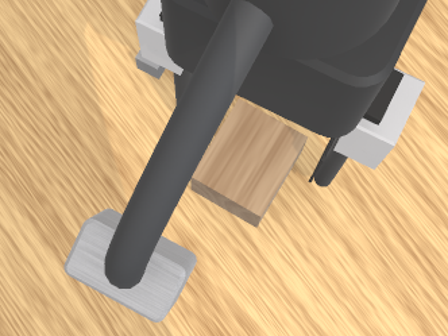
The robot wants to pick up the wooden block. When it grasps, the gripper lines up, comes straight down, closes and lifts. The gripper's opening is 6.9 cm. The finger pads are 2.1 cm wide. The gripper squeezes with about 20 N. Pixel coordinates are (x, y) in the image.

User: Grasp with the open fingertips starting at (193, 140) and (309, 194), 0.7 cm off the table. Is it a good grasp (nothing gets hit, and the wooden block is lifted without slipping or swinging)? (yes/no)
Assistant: yes
